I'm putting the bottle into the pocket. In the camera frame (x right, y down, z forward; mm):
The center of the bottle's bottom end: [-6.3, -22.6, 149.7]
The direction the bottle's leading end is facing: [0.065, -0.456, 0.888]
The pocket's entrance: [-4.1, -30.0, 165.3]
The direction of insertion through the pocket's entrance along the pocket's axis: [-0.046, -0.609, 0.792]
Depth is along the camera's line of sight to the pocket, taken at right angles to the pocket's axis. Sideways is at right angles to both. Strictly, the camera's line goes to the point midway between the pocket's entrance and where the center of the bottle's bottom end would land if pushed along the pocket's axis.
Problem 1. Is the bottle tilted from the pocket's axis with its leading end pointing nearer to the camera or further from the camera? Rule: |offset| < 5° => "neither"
Further

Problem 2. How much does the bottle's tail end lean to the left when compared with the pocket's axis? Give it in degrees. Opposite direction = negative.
6

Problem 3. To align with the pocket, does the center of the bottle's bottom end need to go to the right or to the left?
Right

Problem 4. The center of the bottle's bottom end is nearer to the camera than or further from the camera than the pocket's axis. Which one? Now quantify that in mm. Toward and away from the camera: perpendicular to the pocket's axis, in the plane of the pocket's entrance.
Nearer, 3.6 mm
